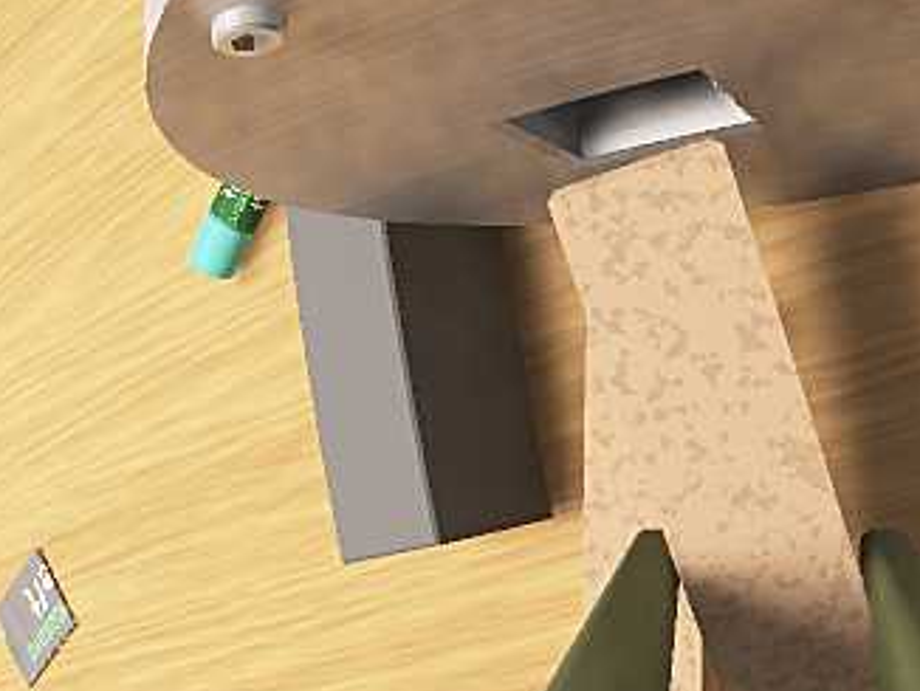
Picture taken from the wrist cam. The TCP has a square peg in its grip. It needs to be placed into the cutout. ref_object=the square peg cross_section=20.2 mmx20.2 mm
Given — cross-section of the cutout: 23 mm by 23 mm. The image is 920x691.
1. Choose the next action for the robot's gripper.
Swing the square peg's rear end 11° to the left and 11° toward the viewer, pivoting on its tip. Roll it 16° anticlockwise, as seen from its rear end. Move the square peg 3.8 mm toward the viewer. Then slide it straight in.
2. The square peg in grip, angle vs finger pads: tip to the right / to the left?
Left
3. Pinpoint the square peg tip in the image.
[636, 168]
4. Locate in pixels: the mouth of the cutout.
[632, 124]
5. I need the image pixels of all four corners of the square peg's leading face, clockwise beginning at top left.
[555, 190], [709, 138], [707, 151], [573, 196]
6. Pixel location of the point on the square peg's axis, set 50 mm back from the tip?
[764, 551]
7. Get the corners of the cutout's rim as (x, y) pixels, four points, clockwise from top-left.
[497, 125], [694, 73], [753, 128], [582, 166]
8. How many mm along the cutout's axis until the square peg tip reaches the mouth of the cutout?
4.4 mm
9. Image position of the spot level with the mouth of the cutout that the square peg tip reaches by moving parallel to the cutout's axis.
[632, 134]
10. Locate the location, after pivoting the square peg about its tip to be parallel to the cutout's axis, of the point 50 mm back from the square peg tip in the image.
[691, 585]
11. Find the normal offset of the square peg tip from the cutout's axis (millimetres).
3.8 mm
